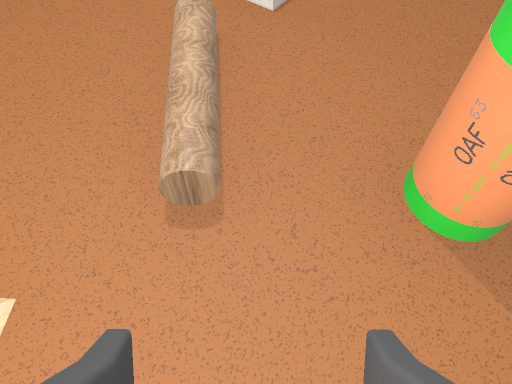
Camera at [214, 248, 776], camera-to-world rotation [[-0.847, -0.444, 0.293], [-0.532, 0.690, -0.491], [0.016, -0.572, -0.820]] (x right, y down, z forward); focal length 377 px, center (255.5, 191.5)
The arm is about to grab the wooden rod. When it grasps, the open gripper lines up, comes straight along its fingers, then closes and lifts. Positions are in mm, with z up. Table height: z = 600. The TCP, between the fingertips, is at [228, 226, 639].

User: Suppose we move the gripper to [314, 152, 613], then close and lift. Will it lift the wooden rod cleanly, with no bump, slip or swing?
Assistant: Yes

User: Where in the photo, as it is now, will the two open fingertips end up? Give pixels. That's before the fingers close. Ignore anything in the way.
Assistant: [120, 158] and [261, 159]

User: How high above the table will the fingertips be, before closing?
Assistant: 13 mm

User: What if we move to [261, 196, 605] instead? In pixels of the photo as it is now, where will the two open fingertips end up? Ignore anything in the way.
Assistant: [141, 278] and [306, 278]

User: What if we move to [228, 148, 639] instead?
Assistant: [256, 198] and [433, 199]
